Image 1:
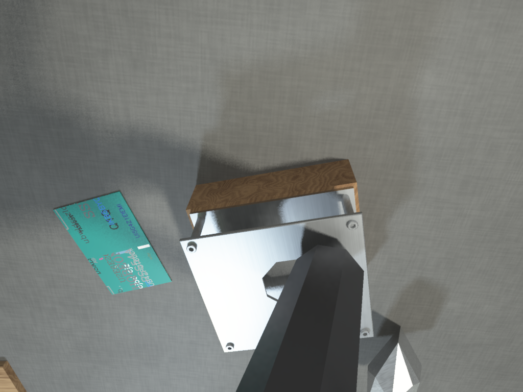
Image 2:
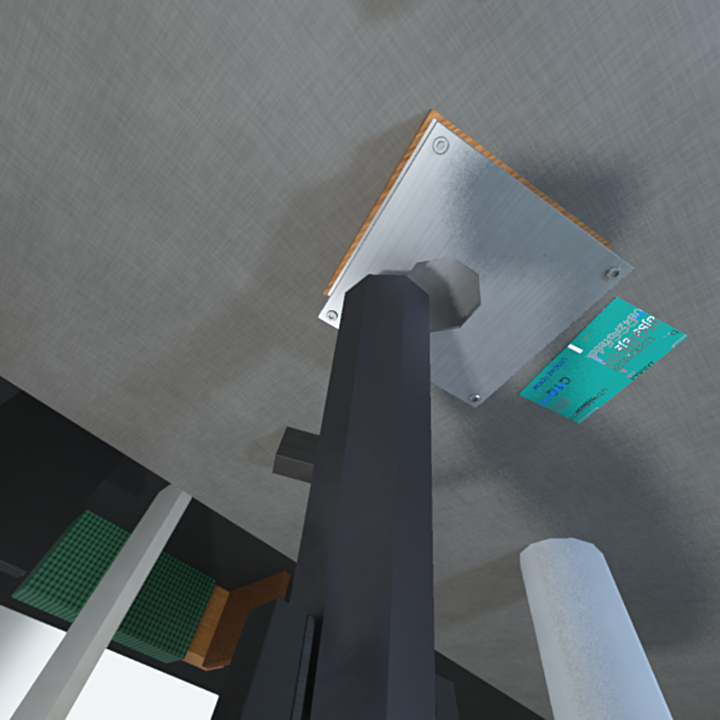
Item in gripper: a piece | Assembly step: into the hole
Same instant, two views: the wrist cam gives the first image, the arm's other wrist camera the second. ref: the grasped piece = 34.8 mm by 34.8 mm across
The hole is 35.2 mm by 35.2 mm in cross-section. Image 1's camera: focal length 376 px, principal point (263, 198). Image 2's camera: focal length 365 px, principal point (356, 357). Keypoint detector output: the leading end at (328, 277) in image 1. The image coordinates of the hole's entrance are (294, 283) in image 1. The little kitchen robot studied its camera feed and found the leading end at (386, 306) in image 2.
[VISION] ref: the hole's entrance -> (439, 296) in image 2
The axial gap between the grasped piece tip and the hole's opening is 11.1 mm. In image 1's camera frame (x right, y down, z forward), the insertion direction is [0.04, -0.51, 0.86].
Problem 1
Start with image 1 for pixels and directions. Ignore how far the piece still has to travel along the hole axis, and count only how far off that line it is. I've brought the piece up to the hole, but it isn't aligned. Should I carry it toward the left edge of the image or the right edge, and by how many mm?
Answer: The left edge, 18.5 mm

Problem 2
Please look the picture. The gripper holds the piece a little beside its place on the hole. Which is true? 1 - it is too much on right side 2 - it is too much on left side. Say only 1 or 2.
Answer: 1

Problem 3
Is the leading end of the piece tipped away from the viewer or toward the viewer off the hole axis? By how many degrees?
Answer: 16° away

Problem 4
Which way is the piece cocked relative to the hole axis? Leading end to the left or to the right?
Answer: right

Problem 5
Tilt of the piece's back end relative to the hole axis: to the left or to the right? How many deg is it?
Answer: 12° left

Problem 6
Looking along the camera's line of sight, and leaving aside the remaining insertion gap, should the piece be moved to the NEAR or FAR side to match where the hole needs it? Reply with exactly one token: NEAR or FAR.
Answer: FAR
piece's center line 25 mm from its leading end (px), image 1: (321, 302)
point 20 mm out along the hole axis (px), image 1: (295, 310)
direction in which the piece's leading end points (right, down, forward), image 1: [0.28, -0.27, 0.92]
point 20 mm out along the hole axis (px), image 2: (442, 318)
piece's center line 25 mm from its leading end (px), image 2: (382, 352)
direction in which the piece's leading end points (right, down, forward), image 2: [0.11, -0.80, 0.58]
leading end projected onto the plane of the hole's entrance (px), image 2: (387, 295)
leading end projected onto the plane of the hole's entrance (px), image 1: (326, 263)

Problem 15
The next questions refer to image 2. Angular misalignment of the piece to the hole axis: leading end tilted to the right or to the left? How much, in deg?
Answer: 1° right
